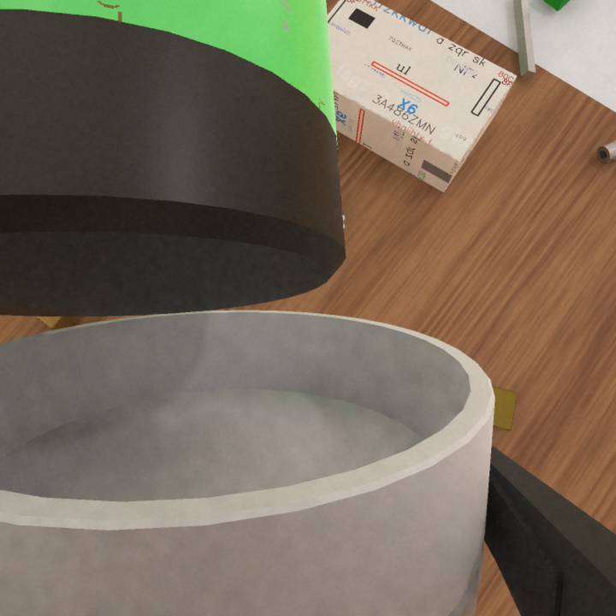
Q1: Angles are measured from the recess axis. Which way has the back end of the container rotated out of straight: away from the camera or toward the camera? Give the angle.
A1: Away from the camera, 18.0°
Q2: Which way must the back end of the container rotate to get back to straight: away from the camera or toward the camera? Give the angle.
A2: Toward the camera, 18.0°
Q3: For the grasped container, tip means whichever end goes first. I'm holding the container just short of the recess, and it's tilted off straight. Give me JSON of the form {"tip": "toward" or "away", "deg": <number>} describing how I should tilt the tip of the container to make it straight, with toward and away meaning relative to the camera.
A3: {"tip": "away", "deg": 18.0}
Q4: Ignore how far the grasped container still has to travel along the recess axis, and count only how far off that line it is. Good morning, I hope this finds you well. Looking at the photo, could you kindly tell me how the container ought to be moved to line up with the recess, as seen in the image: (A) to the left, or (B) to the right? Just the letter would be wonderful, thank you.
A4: B
